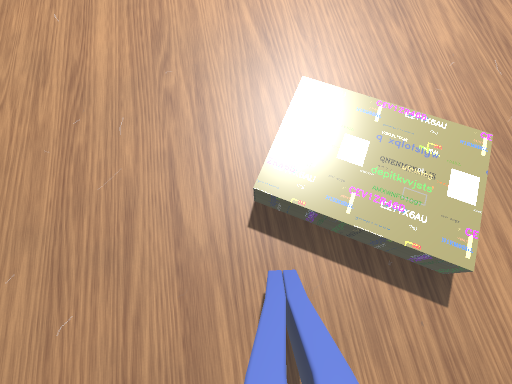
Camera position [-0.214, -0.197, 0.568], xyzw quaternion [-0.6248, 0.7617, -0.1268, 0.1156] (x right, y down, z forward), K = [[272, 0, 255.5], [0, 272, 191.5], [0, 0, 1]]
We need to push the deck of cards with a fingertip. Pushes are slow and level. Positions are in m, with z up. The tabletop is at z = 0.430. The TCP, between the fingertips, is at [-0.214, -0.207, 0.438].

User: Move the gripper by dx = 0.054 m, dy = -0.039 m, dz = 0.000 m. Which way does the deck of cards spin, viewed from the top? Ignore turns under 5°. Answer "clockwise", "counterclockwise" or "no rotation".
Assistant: clockwise

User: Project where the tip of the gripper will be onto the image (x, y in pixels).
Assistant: [331, 163]

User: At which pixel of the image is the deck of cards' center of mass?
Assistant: [368, 168]

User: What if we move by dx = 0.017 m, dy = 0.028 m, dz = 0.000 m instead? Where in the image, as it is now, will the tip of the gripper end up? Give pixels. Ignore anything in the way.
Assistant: [215, 259]

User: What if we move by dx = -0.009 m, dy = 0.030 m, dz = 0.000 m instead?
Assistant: [218, 321]

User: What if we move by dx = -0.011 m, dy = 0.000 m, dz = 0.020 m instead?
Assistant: [293, 314]

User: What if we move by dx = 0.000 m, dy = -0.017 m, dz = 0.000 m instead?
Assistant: [318, 277]
